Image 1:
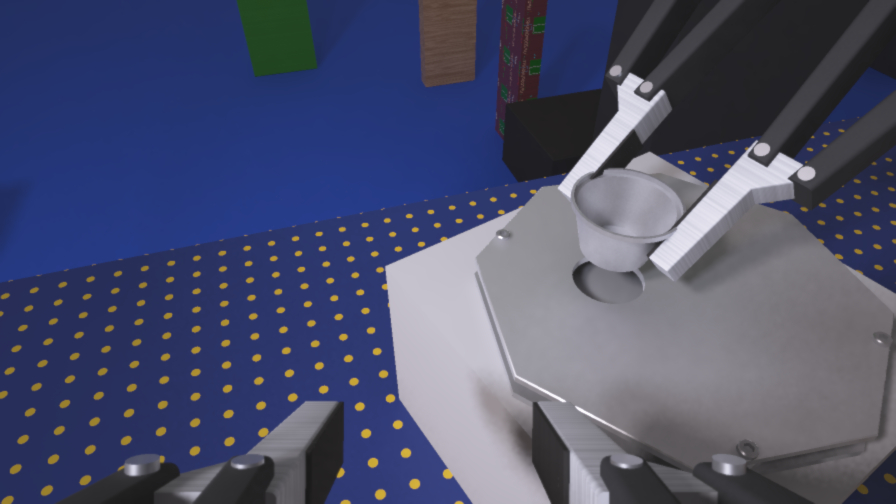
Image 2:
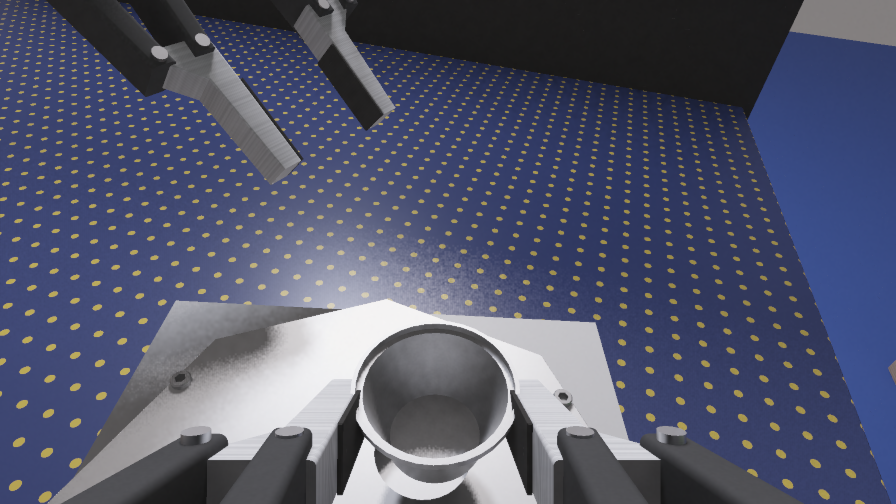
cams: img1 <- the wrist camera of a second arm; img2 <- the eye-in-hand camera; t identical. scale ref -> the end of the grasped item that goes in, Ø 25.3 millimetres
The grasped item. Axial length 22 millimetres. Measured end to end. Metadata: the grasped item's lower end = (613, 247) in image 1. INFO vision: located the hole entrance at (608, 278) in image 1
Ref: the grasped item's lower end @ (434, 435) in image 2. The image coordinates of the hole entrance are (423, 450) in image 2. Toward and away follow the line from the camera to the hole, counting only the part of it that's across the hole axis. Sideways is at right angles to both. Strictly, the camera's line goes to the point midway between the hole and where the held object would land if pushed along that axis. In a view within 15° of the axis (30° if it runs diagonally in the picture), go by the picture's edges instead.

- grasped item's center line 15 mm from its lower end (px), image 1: (622, 217)
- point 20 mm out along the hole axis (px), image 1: (618, 238)
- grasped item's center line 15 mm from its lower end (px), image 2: (435, 402)
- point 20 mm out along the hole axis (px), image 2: (426, 409)
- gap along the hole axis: 12.2 mm
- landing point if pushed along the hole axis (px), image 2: (432, 459)
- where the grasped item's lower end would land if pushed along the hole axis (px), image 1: (607, 271)
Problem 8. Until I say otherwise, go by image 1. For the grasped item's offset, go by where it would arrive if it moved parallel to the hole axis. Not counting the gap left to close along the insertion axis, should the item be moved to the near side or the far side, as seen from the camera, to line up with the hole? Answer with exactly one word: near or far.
near
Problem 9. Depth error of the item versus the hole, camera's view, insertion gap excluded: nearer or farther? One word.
farther
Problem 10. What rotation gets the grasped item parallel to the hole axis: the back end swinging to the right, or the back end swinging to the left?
left
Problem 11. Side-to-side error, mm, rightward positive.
-0.7 mm
